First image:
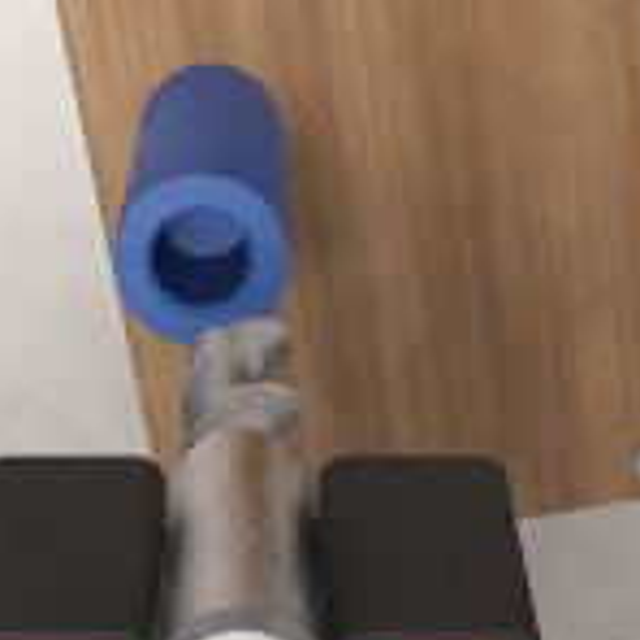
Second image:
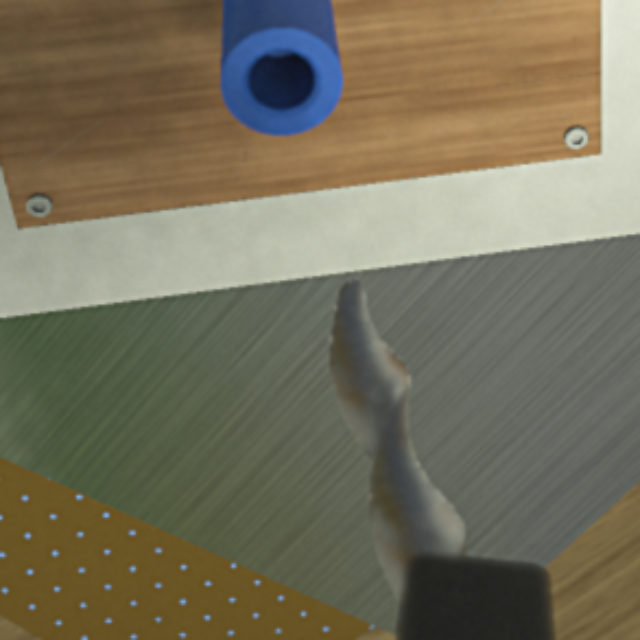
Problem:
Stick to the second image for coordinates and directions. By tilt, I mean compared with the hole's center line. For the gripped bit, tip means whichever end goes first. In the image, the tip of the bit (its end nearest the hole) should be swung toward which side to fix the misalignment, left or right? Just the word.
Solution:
right
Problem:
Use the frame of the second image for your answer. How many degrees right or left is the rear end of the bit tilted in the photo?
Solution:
7° right.
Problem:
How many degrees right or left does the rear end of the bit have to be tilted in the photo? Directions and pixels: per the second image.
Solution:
7° left.
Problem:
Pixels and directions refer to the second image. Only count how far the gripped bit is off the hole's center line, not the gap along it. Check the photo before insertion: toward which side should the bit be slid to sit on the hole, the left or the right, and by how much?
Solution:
The left, 5.7 mm
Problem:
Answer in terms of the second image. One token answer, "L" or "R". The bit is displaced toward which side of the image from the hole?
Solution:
R
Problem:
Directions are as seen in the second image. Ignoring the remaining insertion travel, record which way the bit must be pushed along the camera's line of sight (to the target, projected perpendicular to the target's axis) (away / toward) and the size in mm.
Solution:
Toward, 5.1 mm
